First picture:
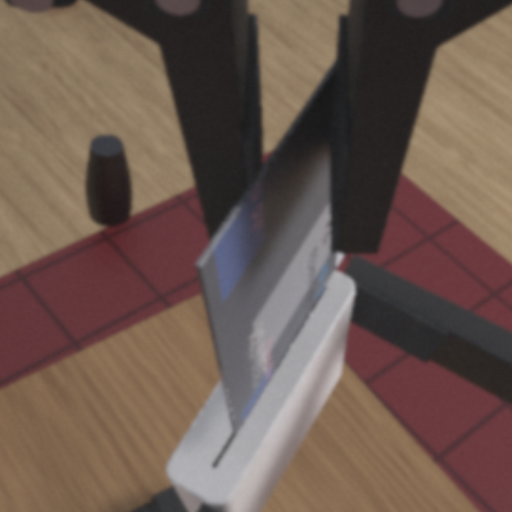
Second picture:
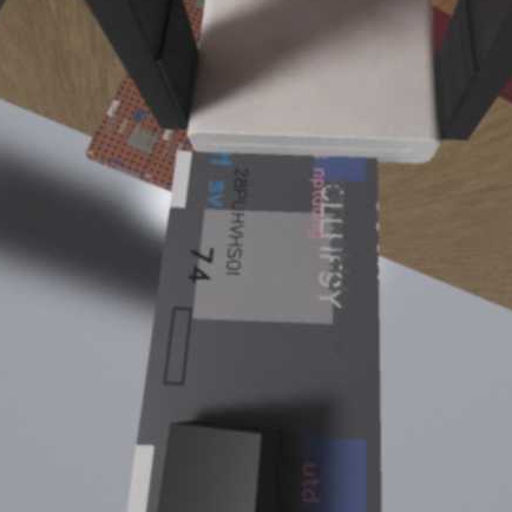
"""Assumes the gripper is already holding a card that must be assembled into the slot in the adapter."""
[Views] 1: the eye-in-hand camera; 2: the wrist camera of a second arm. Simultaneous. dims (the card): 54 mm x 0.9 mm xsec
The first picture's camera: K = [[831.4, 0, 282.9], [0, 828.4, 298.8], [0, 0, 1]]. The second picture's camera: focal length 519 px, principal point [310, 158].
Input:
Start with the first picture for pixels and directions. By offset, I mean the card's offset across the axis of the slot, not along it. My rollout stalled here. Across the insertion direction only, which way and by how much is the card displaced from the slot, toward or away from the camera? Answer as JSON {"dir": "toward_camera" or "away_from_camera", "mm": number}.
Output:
{"dir": "away_from_camera", "mm": 7.2}

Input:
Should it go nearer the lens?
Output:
Yes

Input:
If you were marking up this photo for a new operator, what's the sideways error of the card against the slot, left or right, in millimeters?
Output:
Right, 4.8 mm

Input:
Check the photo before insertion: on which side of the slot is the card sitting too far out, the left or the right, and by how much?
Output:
The right, 4.8 mm

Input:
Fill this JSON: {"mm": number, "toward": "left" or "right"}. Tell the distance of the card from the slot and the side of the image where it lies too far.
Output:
{"mm": 4.8, "toward": "right"}

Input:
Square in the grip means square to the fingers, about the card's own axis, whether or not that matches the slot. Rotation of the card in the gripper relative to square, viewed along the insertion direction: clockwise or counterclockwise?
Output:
Clockwise

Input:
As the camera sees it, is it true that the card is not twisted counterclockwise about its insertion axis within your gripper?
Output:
Yes

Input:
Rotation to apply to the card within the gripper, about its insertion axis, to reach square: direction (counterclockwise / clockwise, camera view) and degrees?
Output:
counterclockwise, 28.3°
